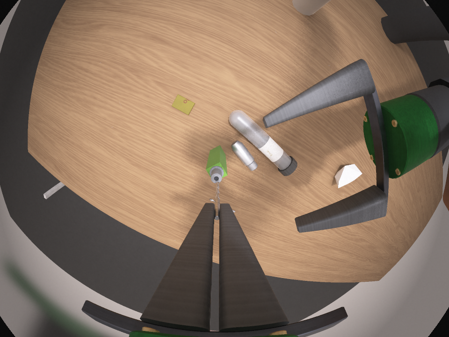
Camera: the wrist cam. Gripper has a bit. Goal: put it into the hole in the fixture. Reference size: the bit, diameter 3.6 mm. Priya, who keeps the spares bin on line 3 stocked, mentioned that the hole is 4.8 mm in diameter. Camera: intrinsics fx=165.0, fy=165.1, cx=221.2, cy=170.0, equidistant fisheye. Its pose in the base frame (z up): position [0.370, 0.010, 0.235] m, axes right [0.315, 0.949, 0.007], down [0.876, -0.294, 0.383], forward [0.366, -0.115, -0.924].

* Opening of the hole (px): (216, 178)
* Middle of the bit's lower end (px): (217, 182)
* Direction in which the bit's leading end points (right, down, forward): [-0.01, -0.38, 0.92]
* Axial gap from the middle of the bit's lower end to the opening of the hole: 11.5 mm
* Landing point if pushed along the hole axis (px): (218, 177)
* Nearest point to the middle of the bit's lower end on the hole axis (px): (216, 184)
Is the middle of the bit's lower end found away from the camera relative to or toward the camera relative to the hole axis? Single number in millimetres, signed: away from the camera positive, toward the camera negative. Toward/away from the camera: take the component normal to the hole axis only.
-1.2
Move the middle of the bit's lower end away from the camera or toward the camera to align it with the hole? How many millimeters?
Away, 1.2 mm
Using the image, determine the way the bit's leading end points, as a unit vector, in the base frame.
[0.00, 0.00, -1.00]
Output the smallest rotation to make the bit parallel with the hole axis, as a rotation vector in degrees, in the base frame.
[0, 0, 0]
